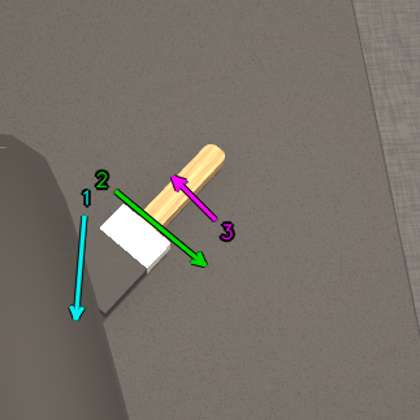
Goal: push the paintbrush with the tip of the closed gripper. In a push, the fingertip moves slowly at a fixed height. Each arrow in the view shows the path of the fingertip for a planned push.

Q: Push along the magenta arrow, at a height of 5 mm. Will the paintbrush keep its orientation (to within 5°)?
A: No
